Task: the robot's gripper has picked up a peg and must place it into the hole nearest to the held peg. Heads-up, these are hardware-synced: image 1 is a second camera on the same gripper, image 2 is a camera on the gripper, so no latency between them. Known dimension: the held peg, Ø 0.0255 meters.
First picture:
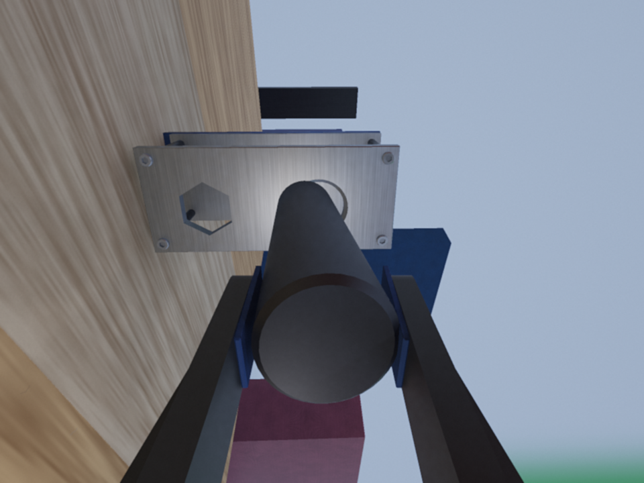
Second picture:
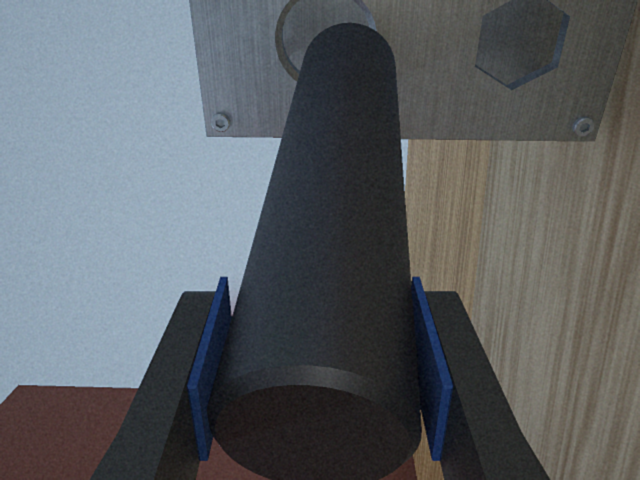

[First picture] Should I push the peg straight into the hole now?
No. Tilt the peg's back end 3° left and 6° away from the camera, pivoting on its tip. Move the peg 6.7 mm right and 4.6 mm away from the camera. Then push it straight in.
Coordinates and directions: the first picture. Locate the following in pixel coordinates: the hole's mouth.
(318, 208)
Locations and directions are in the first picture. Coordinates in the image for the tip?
(304, 207)
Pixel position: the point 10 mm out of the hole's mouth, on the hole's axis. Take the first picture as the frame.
(319, 215)
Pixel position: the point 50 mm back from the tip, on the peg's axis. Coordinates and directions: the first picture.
(310, 239)
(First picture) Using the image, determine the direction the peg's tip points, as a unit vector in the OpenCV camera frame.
[-0.08, -0.30, 0.95]
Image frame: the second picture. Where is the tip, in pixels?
(348, 68)
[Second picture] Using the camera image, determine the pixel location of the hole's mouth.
(325, 40)
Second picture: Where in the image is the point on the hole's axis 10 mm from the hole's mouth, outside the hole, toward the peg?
(324, 49)
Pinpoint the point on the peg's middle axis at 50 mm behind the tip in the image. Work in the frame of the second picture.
(339, 164)
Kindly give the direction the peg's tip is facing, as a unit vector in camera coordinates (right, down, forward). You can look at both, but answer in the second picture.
[0.08, -0.64, 0.76]
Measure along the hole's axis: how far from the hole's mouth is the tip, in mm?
12.1 mm
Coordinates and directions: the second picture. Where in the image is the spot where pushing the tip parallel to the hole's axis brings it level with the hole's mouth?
(348, 56)
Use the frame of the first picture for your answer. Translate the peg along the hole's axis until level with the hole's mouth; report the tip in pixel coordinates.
(305, 199)
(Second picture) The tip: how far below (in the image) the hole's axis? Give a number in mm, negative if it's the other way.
4.5
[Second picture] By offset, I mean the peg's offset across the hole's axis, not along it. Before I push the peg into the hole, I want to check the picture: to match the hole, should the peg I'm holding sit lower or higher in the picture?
higher
